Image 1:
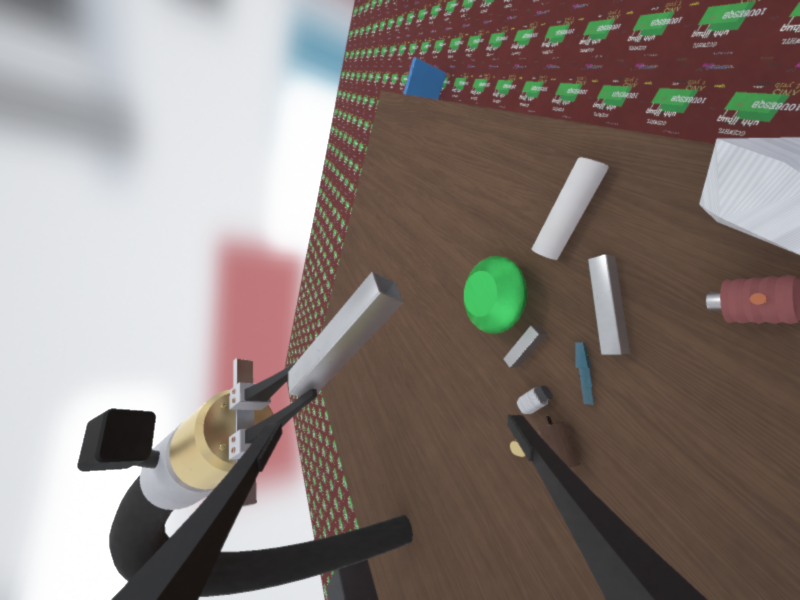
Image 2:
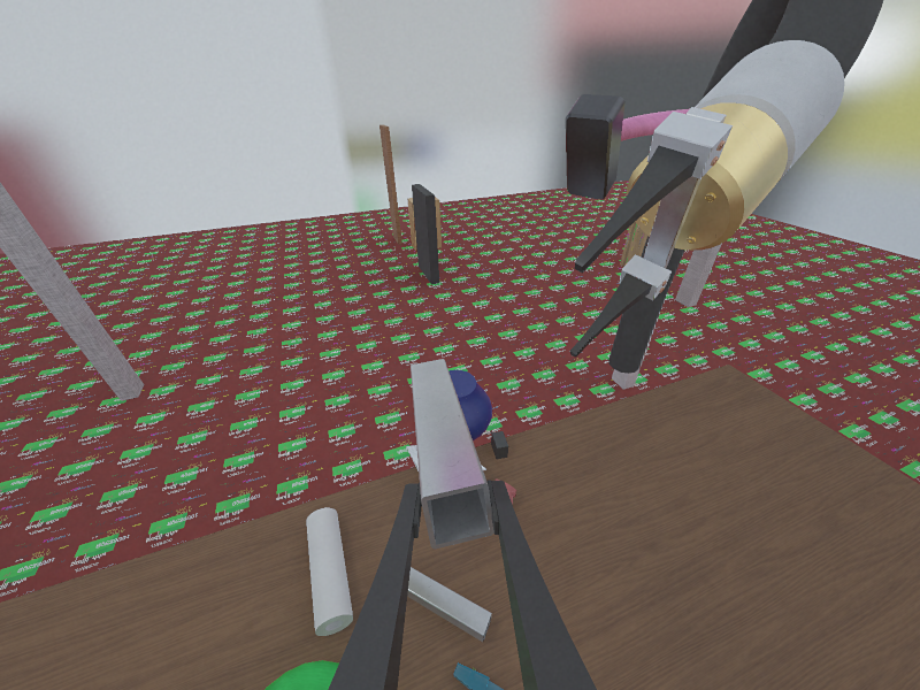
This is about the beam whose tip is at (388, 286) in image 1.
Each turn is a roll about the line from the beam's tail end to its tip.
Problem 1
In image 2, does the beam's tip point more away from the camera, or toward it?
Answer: Away

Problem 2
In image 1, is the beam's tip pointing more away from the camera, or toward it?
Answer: Toward

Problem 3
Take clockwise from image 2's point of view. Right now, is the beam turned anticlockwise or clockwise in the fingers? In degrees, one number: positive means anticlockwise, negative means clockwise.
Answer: 7

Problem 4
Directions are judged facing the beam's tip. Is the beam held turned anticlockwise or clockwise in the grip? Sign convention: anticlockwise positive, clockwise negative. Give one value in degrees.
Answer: -7
